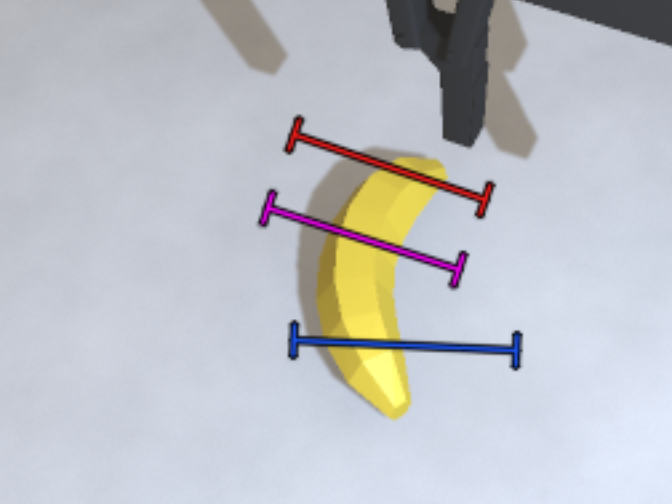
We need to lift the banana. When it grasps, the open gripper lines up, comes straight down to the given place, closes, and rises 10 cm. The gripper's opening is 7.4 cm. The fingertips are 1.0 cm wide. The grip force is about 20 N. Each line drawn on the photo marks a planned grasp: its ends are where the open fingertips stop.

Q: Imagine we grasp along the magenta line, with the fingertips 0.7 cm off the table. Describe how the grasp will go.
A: It's held firmly, and lifts cleanly.
